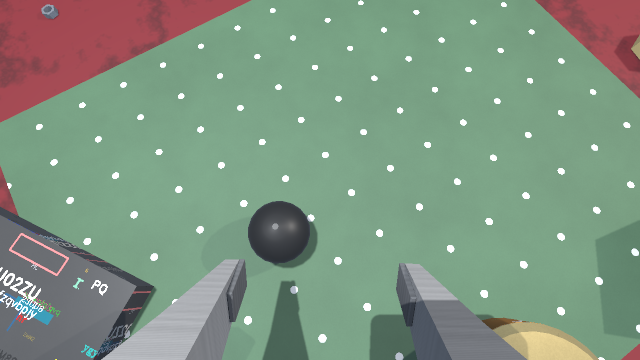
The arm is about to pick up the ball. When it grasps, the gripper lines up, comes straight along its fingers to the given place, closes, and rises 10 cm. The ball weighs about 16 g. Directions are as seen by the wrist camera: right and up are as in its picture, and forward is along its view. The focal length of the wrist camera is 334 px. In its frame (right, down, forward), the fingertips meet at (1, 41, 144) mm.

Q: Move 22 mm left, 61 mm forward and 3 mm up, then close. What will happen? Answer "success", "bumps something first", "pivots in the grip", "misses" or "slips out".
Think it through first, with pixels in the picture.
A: Open fingertips: (231, 240) and (337, 242)
Their height above the table: 16 mm
Way in: clear.
The fingers overlap it by 18 mm from their tips.
Width at the pads: 37 mm
Once gripped, the pads press on it about 10° from head-on.
Weight: about 16 g
Center of mass: (279, 231)
The pads can hold that.
Answer: success

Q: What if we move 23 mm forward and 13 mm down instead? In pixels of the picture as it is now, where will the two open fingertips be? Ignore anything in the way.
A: (256, 285) and (386, 288)

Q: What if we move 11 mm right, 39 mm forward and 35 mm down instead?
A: (282, 315) and (401, 318)

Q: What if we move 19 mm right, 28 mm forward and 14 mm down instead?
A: (295, 284) and (422, 287)

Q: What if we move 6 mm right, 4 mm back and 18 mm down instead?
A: (258, 317) and (413, 321)

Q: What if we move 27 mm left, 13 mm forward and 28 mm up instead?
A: (194, 205) and (332, 208)

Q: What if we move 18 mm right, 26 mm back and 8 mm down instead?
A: (282, 314) and (466, 319)

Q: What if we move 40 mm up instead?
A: (246, 180) and (397, 183)

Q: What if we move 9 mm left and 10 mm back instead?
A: (217, 279) and (379, 283)
